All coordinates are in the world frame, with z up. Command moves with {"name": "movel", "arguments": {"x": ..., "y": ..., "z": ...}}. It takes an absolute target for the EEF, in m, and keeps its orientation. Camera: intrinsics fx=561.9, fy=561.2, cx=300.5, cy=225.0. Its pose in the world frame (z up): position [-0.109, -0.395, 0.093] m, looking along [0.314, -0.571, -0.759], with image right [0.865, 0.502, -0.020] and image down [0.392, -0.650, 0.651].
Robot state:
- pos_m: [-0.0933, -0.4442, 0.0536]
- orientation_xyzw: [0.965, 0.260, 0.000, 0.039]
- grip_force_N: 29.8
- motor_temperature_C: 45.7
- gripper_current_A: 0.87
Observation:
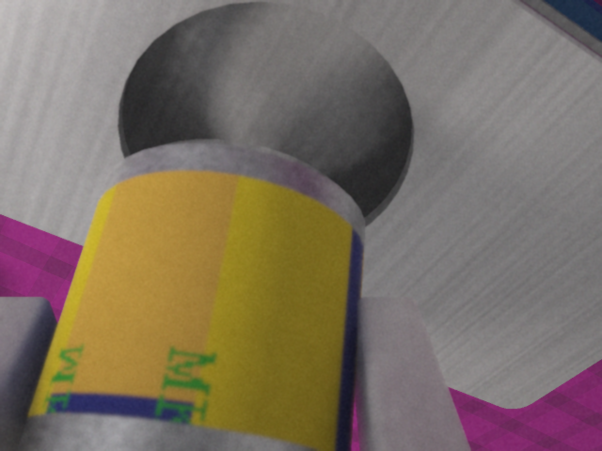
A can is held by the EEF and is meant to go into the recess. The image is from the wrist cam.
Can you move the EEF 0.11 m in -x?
{"name": "movel", "arguments": {"x": -0.2033, "y": -0.4442, "z": 0.0536}}
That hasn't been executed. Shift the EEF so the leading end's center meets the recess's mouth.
{"name": "movel", "arguments": {"x": -0.0925, "y": -0.4394, "z": 0.0464}}
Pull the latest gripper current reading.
0.87 A
